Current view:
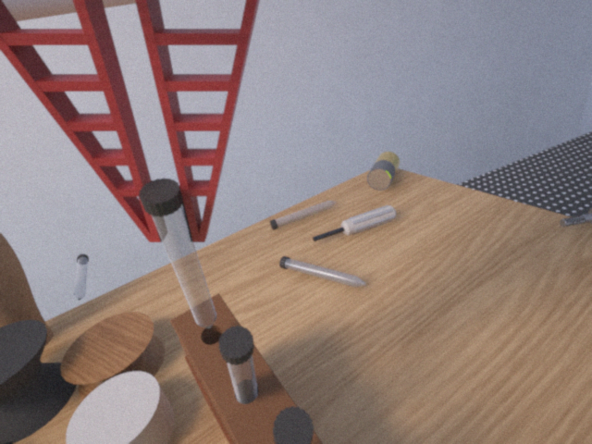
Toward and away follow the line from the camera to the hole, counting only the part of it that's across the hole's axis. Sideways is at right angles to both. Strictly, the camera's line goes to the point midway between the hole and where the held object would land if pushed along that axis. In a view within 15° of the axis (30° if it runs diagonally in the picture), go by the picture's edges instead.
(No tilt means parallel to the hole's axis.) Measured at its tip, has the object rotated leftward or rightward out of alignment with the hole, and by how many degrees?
Rightward, 1.6°
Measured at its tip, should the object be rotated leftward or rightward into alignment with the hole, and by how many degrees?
Leftward, 1.6°
